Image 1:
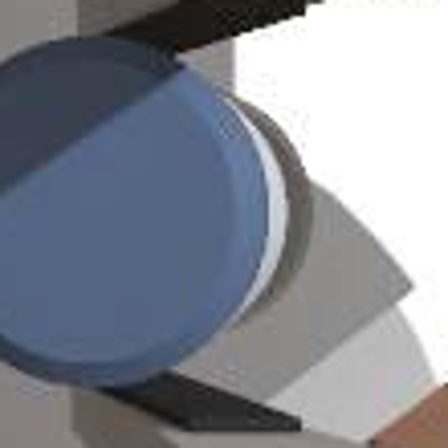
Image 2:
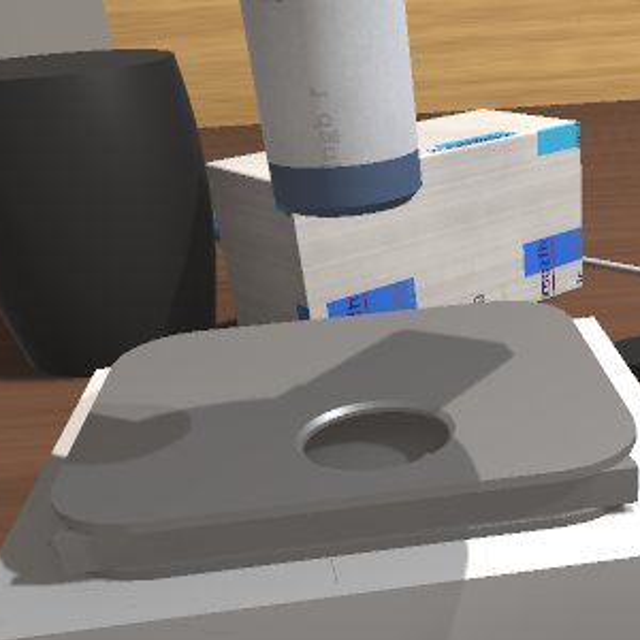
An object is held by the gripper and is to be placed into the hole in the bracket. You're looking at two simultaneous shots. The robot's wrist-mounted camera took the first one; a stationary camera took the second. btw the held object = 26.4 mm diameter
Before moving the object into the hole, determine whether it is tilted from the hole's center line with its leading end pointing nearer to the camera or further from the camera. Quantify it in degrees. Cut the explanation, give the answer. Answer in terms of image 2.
0°
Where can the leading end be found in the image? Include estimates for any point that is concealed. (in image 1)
(164, 213)
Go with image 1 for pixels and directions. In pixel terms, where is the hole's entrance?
(189, 211)
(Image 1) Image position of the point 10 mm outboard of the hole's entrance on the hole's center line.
(182, 211)
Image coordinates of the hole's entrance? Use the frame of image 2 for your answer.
(375, 432)
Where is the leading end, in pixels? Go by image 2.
(349, 201)
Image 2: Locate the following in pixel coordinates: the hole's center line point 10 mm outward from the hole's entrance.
(369, 387)
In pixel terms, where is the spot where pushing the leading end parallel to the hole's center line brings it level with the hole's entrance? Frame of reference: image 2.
(381, 434)
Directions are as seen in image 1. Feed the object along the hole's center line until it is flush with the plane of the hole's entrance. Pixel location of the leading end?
(201, 213)
